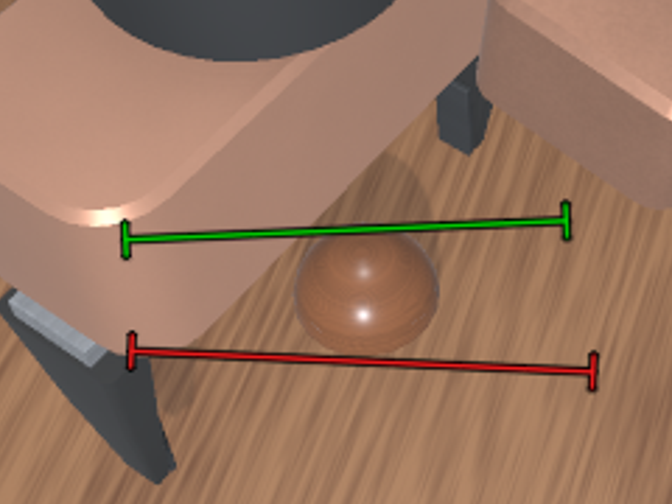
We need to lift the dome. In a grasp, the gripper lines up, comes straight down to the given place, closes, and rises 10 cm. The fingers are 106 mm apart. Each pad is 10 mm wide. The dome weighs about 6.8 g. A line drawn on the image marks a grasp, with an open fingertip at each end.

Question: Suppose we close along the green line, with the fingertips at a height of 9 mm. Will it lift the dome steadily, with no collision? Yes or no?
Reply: No
